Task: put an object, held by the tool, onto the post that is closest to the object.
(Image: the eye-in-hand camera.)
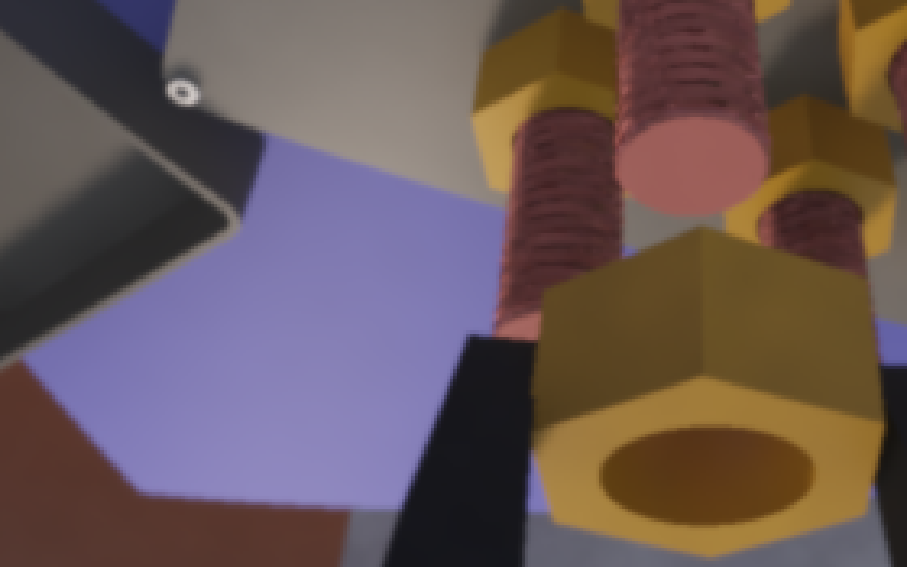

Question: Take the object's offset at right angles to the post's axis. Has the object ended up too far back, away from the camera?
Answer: No

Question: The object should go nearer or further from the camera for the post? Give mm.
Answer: Further, 3.6 mm.

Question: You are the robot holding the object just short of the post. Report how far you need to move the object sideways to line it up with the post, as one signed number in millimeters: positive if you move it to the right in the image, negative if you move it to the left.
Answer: -1.0 mm

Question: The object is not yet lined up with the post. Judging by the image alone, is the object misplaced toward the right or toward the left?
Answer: Toward the right

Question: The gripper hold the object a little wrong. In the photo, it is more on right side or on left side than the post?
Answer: Right side

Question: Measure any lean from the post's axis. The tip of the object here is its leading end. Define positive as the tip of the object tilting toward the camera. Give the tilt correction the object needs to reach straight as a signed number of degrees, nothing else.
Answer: 2

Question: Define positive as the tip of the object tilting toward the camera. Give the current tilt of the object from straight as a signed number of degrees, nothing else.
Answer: -2
